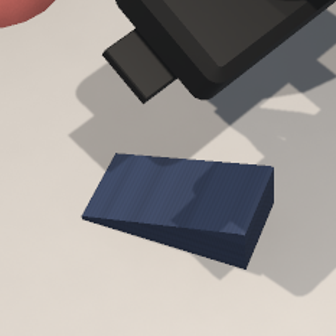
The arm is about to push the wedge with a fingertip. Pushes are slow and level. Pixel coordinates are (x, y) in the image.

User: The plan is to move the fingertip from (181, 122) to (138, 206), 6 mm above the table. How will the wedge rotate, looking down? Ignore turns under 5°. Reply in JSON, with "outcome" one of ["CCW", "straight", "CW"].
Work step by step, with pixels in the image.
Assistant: In the image, it goes mostly down.
The center of mass is at (199, 205). Projected to the push's height, it's at (199, 210).
The push's line passes left of the center of mass.
Pushing down, left of the center of mass, turns it counterclockwise.
Answer: {"outcome": "CCW"}
